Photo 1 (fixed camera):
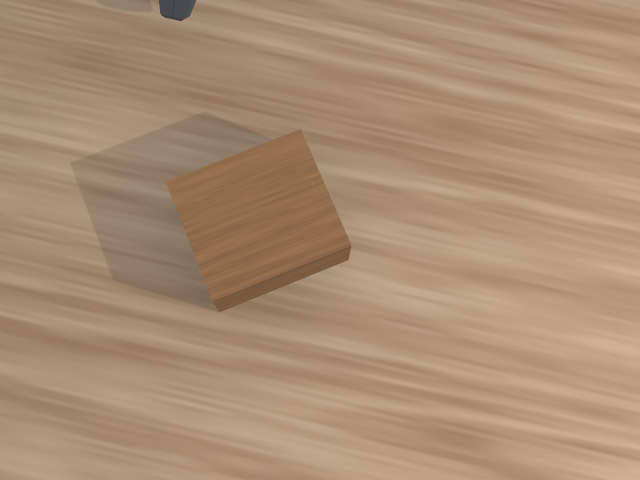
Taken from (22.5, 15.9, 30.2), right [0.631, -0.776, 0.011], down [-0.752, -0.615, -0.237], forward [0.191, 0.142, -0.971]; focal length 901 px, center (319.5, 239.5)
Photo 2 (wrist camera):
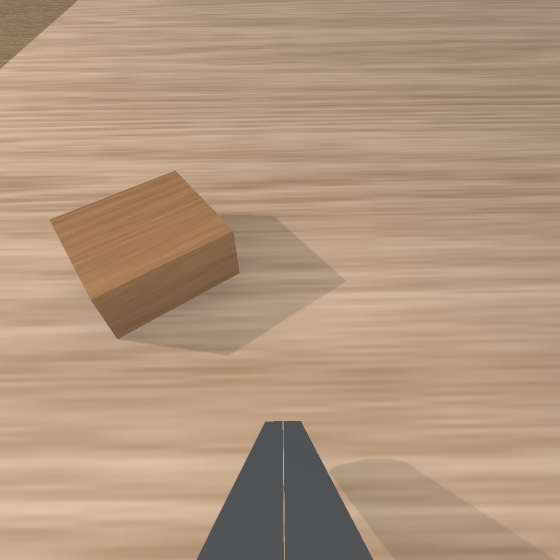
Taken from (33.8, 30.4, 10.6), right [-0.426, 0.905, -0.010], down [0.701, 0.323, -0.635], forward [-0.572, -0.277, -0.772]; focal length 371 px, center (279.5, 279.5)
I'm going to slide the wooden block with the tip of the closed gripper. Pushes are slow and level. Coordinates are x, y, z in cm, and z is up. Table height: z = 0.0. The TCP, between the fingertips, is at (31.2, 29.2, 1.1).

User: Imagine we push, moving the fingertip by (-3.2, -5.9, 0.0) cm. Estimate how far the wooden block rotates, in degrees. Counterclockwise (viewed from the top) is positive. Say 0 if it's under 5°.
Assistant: 0
